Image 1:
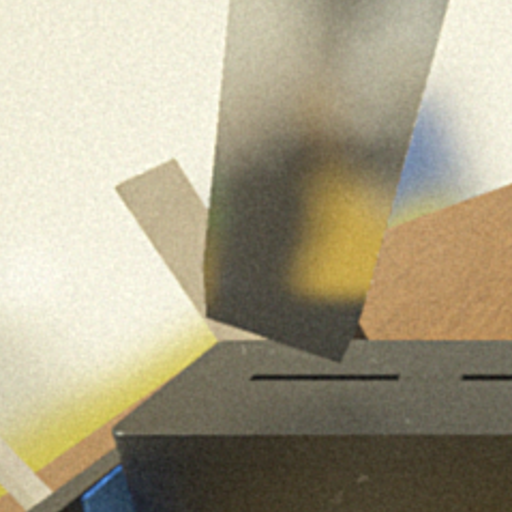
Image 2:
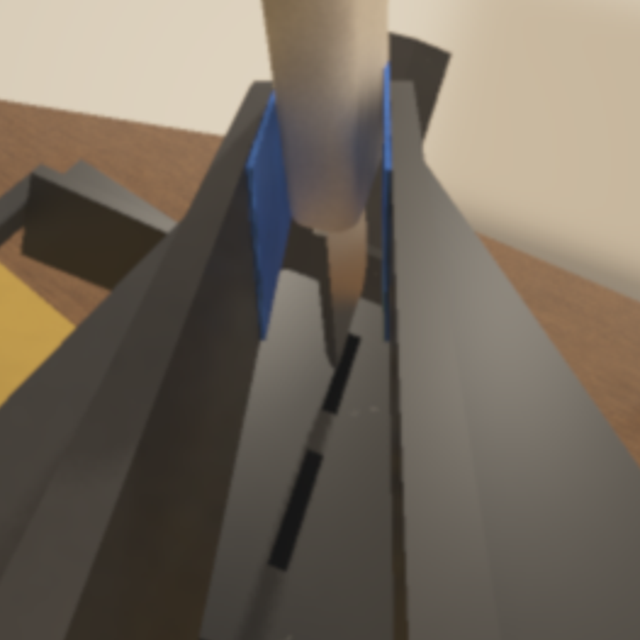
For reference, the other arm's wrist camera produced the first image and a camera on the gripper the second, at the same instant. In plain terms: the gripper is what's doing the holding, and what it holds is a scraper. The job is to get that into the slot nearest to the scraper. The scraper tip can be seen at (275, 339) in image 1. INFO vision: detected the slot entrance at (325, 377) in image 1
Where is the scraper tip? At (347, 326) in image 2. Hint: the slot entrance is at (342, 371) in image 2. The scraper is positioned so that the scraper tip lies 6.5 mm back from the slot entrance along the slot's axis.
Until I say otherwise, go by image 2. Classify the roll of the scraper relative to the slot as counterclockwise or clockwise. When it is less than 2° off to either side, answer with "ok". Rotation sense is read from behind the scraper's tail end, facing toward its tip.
ok
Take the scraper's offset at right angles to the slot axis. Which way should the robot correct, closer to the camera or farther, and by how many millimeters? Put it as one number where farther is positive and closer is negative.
-6 mm
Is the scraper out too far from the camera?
Yes
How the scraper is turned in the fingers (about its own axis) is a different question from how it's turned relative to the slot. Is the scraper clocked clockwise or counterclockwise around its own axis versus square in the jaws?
Clockwise
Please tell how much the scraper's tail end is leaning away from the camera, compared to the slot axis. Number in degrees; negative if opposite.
-22
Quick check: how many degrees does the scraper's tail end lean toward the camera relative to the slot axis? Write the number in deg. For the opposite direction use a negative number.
+22
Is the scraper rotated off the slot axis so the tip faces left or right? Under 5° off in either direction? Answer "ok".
Right
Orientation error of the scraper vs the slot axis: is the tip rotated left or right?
Right
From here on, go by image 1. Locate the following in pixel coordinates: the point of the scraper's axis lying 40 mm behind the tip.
(335, 25)
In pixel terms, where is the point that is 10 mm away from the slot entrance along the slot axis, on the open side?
(317, 311)
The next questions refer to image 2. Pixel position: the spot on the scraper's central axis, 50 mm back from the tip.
(339, 174)
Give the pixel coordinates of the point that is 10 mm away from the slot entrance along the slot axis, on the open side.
(356, 337)
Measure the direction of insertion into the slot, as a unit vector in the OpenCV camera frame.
[-0.30, 0.81, 0.51]
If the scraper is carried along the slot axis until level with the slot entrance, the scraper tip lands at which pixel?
(339, 347)
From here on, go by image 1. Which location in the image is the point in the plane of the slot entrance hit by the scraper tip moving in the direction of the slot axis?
(282, 382)
